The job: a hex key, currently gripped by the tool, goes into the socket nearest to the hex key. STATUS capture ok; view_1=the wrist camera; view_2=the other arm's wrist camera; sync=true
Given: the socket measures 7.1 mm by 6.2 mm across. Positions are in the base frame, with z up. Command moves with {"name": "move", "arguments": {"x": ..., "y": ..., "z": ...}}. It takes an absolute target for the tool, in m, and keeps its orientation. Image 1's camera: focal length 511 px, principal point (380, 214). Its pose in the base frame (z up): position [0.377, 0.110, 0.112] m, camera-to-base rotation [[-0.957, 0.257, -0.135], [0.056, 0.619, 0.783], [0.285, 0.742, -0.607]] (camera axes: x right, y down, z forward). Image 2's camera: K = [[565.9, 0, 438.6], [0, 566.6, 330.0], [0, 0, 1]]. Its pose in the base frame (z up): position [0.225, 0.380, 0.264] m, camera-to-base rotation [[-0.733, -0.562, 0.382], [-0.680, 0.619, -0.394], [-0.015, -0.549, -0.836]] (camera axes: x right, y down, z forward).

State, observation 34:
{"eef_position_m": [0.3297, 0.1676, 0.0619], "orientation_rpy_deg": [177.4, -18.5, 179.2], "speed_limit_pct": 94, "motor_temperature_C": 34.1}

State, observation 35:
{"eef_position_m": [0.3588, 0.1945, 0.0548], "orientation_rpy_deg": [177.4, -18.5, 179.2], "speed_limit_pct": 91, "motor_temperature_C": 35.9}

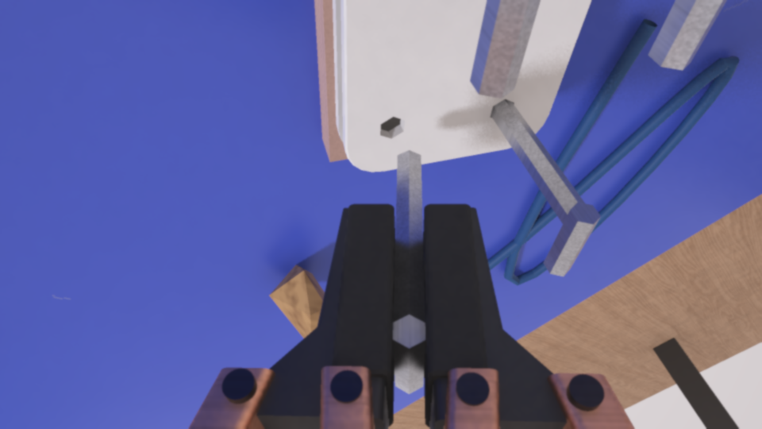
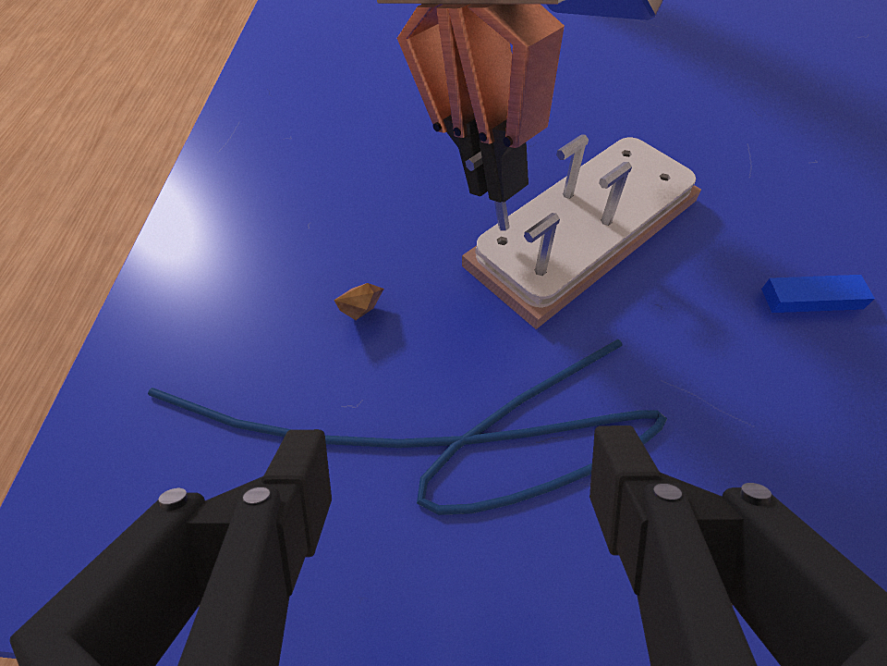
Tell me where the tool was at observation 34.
[0.3297, 0.1676, 0.0619]
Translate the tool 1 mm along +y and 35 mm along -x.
{"name": "move", "arguments": {"x": 0.3238, "y": 0.1955, "z": 0.0548}}
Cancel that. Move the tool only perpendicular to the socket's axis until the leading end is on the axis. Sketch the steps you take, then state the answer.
Now at [0.3588, 0.1945, 0.0548]
Move by [0.0007, -0.0005, 0.0000]
x: 0.3588 + 0.0007 = 0.3595
y: 0.1945 - 0.0005 = 0.1940
z: 0.0548 + 0.0000 = 0.0548
Final answer: {"name": "move", "arguments": {"x": 0.3595, "y": 0.1940, "z": 0.0548}}
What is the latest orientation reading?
[177.4, -18.5, 179.2]
